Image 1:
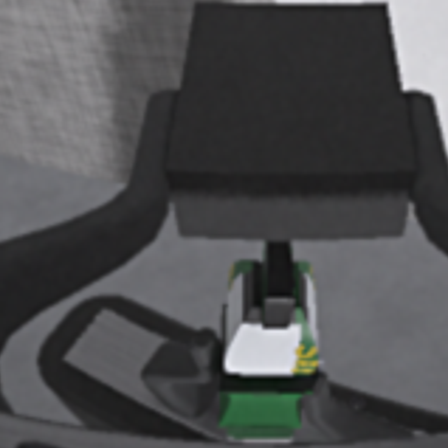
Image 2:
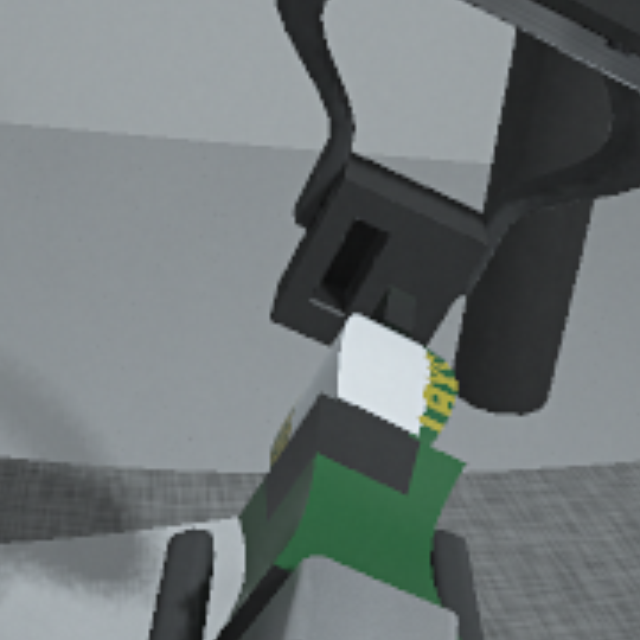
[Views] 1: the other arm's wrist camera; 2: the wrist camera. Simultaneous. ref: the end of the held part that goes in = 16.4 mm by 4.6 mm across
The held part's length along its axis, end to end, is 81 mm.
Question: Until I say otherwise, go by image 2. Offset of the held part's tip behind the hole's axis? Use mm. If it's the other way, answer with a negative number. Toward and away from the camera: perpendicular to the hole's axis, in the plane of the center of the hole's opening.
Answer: -2.1
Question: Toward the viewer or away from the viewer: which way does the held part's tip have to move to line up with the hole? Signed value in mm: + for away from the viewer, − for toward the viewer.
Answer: 2.1
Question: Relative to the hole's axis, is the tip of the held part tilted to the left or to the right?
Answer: Right
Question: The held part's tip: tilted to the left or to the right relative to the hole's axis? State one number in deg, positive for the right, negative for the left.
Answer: 4
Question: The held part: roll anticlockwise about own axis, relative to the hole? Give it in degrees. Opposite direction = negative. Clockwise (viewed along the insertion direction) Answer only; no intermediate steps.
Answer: -1
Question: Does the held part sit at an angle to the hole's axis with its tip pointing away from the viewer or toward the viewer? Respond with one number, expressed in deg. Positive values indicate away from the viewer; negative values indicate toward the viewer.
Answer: 1
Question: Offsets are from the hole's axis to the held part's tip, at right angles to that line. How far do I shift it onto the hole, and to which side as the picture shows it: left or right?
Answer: 5.5 mm to the left
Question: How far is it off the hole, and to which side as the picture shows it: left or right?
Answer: 5.5 mm to the right
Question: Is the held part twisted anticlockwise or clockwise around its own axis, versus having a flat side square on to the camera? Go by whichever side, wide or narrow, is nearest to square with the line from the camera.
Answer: Clockwise
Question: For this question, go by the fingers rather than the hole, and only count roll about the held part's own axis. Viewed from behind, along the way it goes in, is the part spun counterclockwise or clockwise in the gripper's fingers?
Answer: clockwise
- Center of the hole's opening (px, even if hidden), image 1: (249, 153)
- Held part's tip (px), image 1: (279, 260)
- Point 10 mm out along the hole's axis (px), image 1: (251, 190)
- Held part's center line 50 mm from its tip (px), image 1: (264, 360)
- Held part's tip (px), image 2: (378, 329)
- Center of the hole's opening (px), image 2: (349, 268)
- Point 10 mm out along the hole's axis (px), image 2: (346, 293)
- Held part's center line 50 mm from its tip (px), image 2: (340, 535)
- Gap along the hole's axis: 26.0 mm
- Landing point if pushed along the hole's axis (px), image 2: (379, 259)
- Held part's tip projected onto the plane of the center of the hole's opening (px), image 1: (277, 175)
